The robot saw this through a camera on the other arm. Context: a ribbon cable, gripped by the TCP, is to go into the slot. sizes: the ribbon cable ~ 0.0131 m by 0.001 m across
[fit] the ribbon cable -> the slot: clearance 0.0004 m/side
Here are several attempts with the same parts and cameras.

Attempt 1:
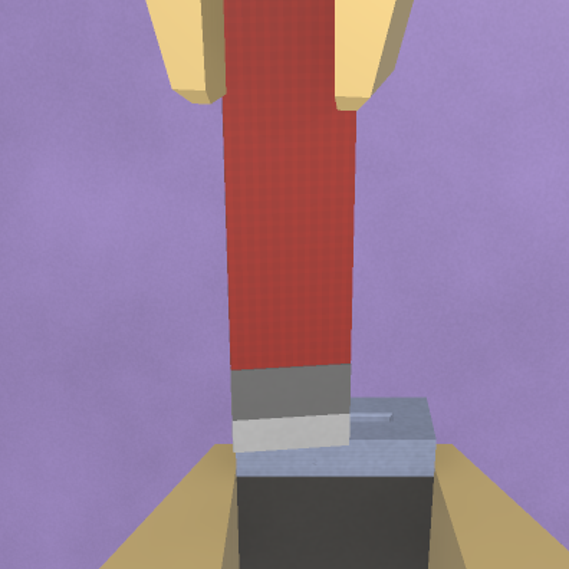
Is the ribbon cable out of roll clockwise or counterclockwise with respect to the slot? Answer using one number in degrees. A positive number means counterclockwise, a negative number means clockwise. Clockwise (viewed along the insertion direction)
8
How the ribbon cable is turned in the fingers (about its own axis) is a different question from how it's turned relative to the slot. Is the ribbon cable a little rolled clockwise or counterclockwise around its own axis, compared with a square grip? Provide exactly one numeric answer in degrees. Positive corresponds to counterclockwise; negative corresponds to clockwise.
21
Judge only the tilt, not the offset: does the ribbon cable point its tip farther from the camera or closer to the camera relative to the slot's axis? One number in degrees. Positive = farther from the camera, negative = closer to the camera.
0
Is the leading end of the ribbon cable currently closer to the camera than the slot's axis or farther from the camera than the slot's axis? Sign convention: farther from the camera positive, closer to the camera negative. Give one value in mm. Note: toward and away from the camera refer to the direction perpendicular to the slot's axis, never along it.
-12.7
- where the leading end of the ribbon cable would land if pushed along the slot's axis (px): (291,467)

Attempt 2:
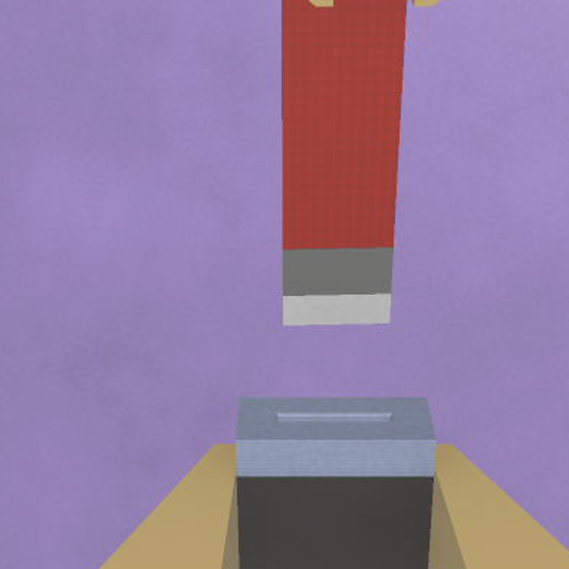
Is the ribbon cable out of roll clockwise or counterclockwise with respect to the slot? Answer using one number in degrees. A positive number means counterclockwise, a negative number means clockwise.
3
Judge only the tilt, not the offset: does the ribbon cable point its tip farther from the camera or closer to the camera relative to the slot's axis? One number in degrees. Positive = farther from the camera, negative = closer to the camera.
6
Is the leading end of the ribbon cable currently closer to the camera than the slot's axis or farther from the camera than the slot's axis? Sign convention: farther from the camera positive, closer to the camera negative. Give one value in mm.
4.9
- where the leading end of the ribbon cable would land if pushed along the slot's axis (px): (334,400)

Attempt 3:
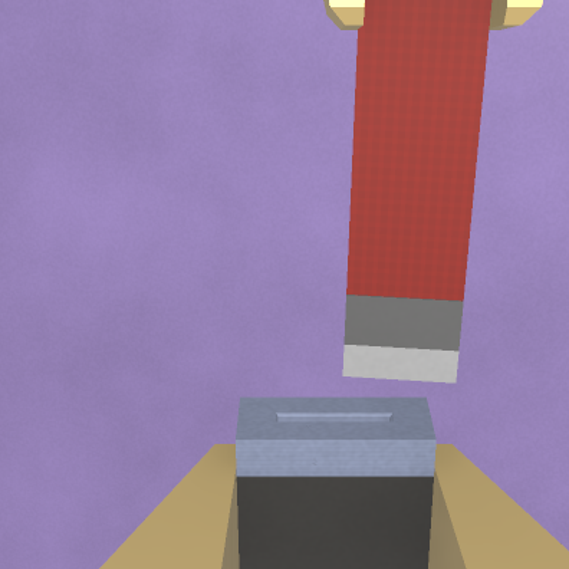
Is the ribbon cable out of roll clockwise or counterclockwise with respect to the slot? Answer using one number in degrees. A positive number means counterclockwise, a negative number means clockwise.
-6
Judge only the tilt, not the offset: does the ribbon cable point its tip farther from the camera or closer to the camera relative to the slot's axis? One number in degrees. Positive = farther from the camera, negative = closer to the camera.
0
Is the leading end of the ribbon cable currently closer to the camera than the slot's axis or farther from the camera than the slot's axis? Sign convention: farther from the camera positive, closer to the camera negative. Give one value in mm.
-4.6
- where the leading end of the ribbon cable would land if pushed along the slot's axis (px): (396,436)

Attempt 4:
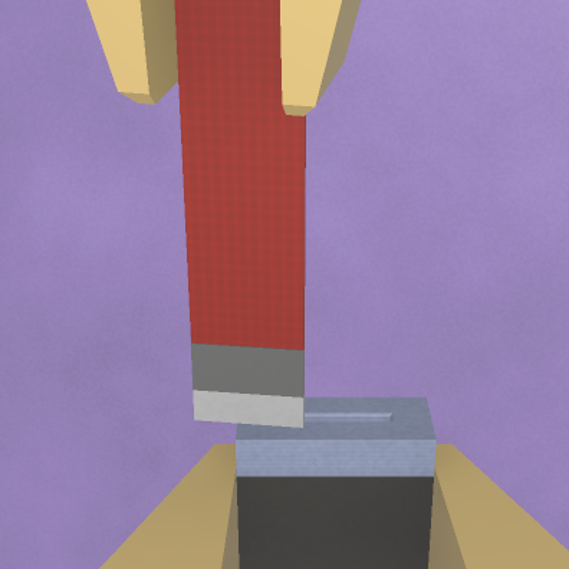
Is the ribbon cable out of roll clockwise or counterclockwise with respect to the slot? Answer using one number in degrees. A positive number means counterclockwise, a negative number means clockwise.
-8
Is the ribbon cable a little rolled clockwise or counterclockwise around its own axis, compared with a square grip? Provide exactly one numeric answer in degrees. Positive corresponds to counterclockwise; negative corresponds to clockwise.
5
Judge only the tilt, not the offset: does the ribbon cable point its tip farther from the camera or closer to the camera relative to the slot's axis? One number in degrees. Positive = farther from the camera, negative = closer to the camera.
2
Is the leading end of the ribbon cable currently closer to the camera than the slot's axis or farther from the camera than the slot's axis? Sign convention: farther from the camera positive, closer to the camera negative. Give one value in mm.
-4.9
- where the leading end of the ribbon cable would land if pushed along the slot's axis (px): (249,436)

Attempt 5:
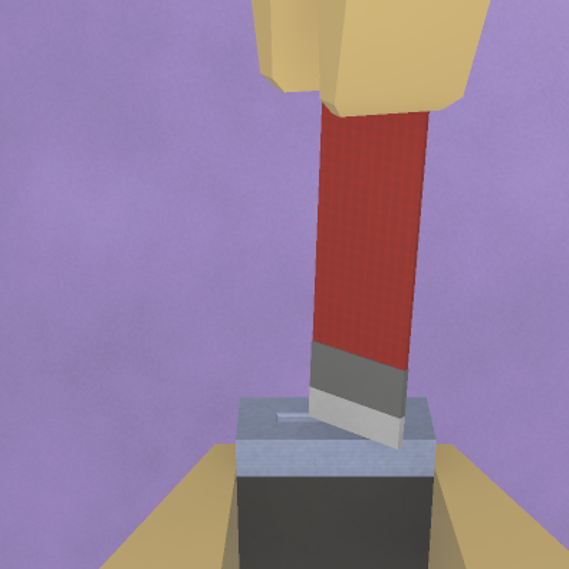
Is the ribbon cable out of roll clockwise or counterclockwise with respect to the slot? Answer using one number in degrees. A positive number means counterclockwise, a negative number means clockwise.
-38
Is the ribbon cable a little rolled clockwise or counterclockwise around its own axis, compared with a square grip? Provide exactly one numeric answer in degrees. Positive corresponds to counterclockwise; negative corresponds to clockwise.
27
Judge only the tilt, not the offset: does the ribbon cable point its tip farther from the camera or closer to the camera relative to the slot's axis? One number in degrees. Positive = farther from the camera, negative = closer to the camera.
0
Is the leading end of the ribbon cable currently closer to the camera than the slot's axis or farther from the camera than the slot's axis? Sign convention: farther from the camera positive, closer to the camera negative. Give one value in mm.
-4.2
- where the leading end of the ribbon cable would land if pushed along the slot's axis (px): (354,433)

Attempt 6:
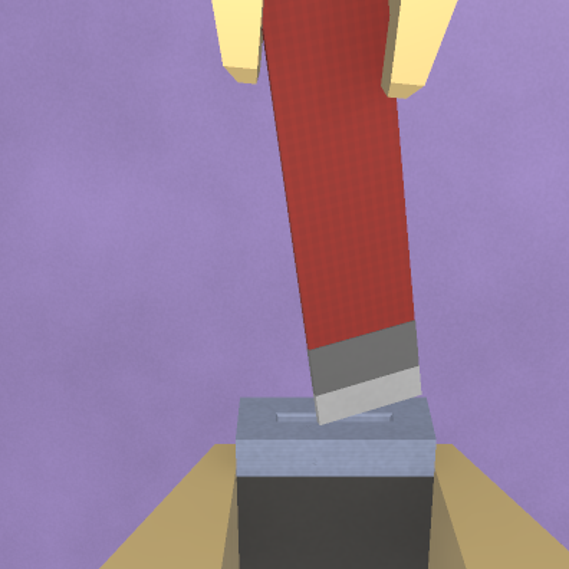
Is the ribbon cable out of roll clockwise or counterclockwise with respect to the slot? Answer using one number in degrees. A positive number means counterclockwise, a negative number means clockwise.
19
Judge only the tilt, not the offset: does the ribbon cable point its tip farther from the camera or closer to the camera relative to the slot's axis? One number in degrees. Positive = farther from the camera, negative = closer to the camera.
6
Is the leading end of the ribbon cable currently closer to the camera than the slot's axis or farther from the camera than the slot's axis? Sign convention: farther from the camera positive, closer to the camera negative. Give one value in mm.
-3.8
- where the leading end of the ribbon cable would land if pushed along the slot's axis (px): (369,432)

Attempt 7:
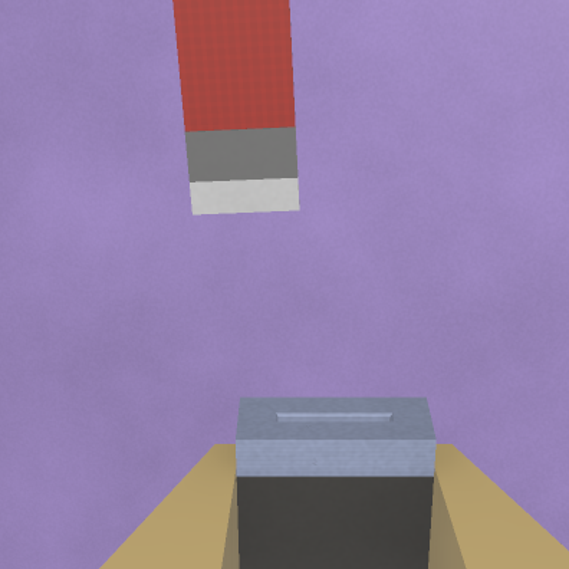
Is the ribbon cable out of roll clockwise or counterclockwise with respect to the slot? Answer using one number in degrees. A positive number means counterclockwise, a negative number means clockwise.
-1
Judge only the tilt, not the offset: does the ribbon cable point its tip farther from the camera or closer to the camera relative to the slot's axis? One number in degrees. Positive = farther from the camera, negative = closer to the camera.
0
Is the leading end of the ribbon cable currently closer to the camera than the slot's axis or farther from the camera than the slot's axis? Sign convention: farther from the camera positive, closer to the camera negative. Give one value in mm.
10.6
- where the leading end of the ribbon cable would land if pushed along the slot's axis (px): (249,381)

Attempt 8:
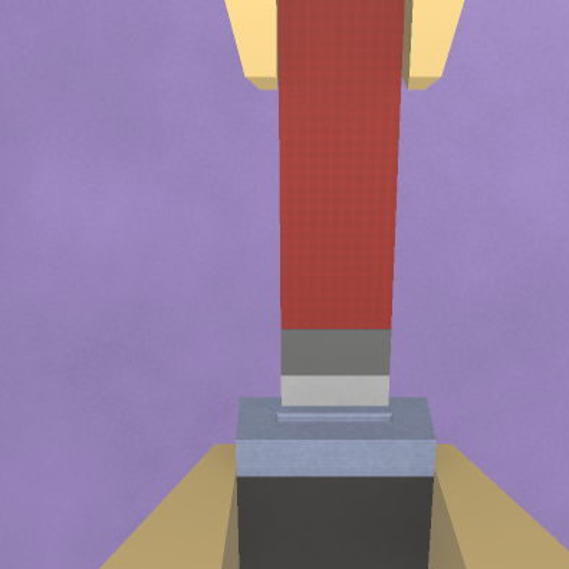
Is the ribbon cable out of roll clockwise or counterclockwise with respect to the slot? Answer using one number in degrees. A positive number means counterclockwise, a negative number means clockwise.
0
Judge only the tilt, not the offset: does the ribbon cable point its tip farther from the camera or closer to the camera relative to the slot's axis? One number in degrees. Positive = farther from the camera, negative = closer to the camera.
0
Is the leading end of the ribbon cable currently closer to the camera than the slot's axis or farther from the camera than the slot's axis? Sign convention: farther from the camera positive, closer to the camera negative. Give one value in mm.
0.0
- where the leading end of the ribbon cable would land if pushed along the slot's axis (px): (334,417)
